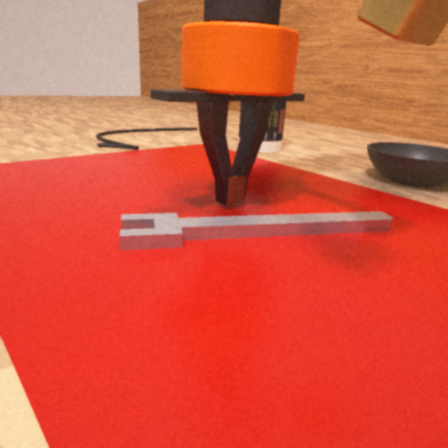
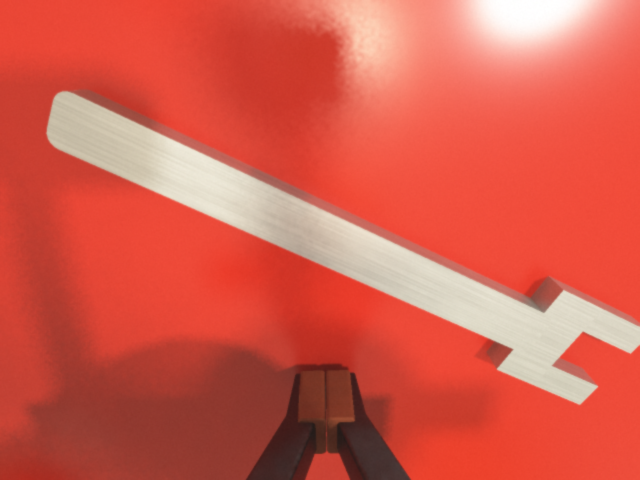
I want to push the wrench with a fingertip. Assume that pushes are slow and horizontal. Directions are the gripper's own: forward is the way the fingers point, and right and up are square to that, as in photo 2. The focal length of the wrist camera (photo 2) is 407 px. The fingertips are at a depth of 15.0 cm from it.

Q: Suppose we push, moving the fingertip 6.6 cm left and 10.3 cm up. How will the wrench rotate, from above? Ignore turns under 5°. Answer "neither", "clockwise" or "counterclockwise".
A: clockwise
